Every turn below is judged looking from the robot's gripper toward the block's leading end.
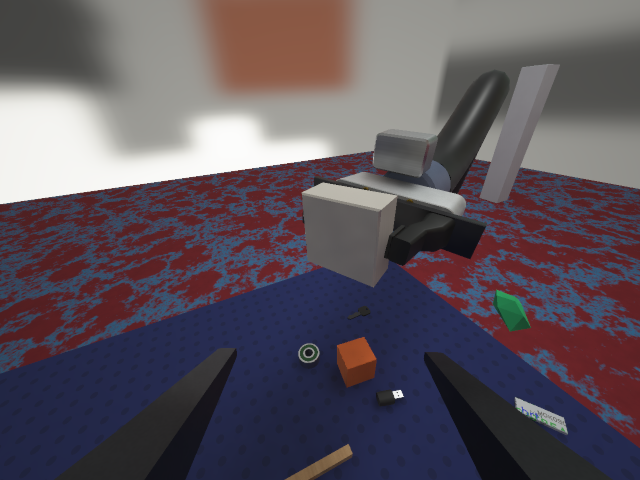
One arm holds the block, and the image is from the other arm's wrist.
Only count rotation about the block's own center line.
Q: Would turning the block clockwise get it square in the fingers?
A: no
